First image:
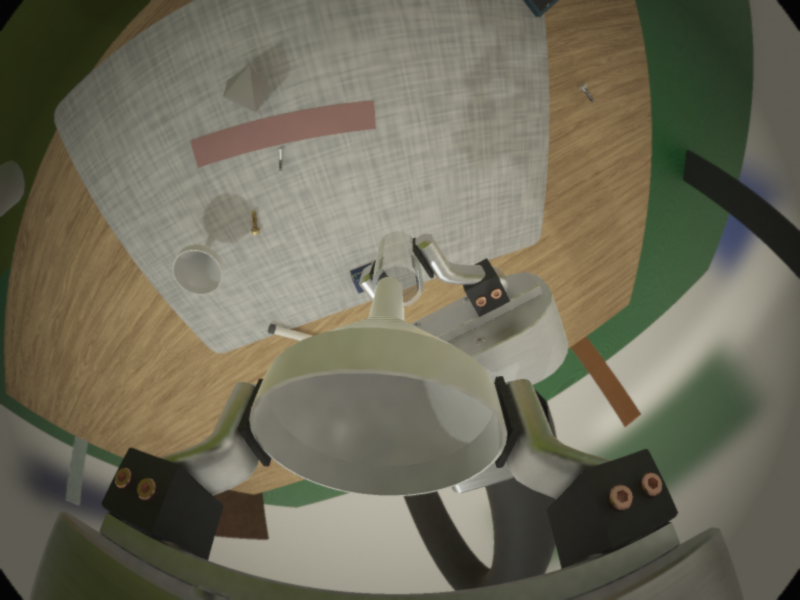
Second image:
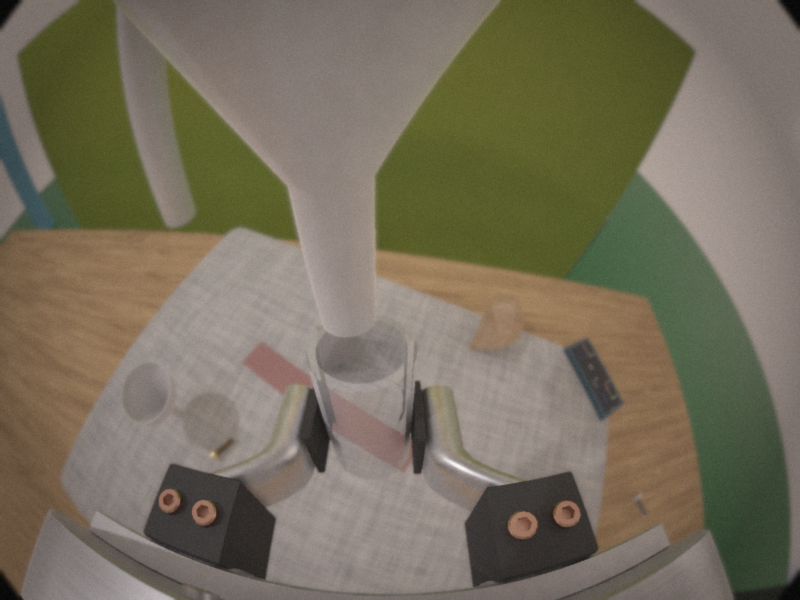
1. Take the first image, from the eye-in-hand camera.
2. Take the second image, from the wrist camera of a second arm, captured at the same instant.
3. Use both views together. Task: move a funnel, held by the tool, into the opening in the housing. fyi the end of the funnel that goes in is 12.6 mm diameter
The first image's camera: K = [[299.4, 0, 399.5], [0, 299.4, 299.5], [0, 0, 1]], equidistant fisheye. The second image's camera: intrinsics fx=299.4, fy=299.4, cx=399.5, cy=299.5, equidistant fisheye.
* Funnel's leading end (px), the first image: (389, 288)
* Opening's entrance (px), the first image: (397, 285)
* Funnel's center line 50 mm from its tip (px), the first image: (381, 389)
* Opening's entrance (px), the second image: (361, 347)
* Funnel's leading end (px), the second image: (349, 318)
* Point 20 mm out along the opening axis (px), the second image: (353, 247)
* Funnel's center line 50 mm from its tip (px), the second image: (320, 13)
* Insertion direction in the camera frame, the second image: [-0.02, 0.83, 0.56]
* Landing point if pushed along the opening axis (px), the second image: (351, 337)
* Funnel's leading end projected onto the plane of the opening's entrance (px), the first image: (389, 282)

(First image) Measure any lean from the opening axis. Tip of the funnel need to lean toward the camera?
No

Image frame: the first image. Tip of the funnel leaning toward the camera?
Yes

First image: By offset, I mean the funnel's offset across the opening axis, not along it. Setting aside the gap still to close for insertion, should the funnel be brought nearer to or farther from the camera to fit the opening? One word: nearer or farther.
farther

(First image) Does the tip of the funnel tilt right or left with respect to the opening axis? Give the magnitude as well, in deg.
Right, 1 deg

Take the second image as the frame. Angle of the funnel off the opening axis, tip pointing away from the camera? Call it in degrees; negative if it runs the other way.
1

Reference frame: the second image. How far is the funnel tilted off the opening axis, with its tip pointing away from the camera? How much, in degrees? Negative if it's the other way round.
1
